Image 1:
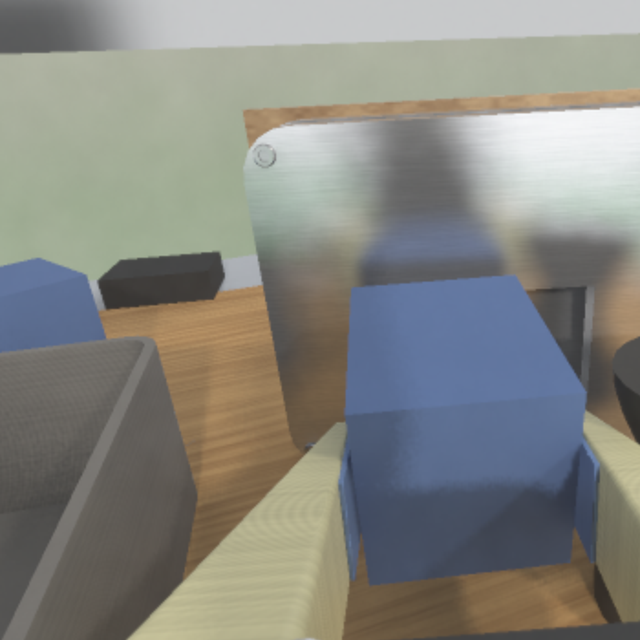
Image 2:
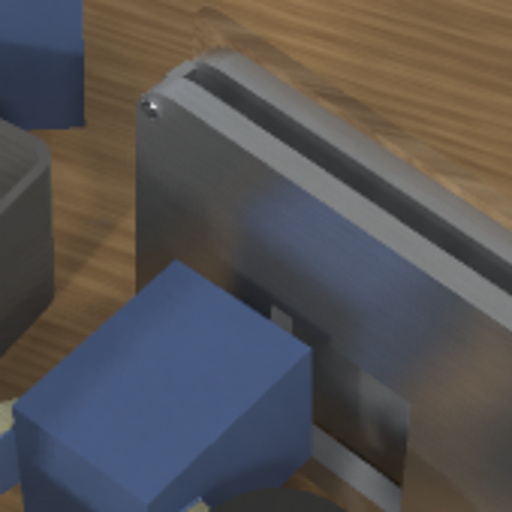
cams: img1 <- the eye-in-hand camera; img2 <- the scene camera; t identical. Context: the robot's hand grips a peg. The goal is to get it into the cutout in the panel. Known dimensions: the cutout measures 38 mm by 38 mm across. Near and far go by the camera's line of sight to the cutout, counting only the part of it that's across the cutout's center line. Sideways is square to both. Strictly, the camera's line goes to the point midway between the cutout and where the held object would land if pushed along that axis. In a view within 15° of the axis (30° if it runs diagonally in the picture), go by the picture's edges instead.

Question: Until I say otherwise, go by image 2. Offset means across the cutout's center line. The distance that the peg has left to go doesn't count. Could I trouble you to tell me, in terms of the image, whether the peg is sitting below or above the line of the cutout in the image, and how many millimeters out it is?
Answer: Above, 21 mm
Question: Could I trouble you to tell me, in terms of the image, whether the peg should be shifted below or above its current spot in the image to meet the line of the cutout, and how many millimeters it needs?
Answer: Below, 21 mm
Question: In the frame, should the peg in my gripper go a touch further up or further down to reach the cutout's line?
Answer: down
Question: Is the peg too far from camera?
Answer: Yes
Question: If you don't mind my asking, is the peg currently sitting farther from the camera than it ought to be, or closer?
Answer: farther
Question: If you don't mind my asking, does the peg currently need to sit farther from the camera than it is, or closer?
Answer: closer
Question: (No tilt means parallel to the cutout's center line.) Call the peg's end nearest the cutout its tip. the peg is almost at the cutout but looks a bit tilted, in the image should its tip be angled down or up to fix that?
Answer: its tip should be angled down.
